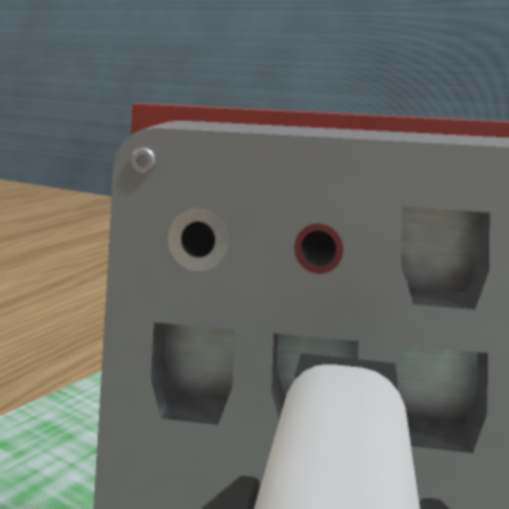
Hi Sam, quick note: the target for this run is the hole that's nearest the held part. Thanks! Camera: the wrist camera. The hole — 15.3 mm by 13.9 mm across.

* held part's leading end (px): (345, 413)
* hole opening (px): (314, 386)
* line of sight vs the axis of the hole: 24°
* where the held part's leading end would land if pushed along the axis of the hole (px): (346, 371)
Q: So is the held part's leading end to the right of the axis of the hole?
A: yes
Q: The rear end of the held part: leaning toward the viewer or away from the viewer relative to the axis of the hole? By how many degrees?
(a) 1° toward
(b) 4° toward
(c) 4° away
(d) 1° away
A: b
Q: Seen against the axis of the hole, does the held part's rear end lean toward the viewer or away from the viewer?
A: toward
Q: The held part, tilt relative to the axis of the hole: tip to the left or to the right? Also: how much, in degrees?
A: right, 1°
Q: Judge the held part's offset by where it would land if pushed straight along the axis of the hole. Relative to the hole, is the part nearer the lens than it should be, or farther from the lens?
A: Nearer
